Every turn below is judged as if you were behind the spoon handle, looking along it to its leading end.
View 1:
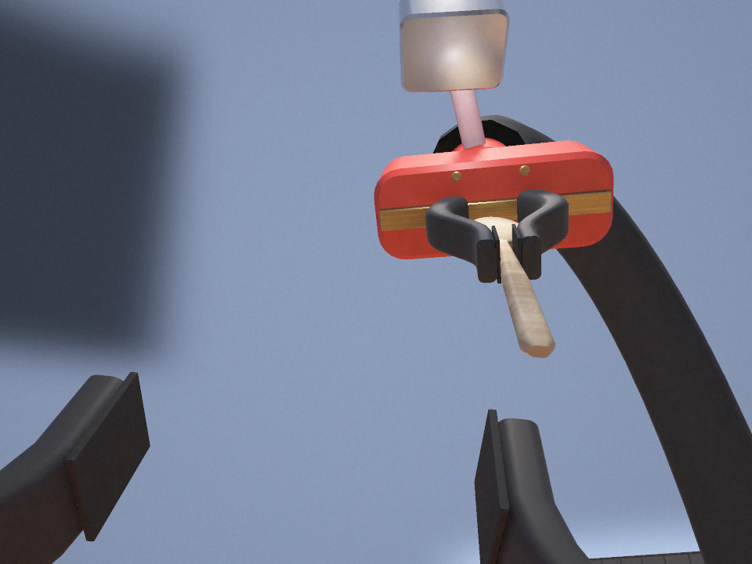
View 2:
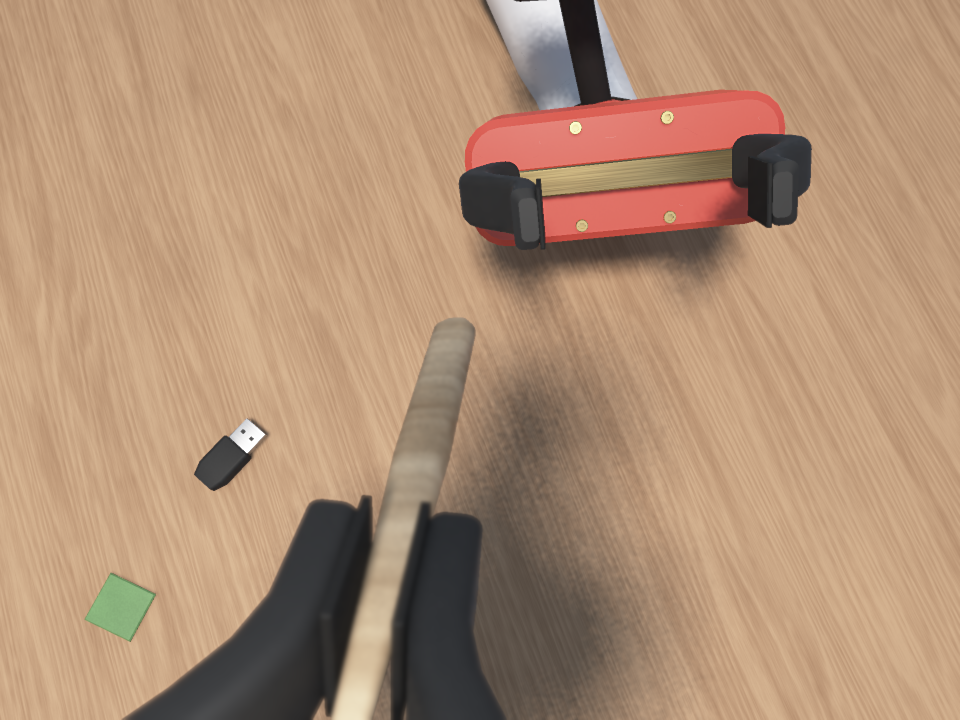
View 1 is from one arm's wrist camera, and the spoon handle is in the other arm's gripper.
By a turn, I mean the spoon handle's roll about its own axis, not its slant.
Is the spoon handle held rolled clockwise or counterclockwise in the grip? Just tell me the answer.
Counterclockwise
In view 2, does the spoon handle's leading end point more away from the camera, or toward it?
Away
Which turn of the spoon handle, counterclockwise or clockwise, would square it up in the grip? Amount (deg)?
9° clockwise
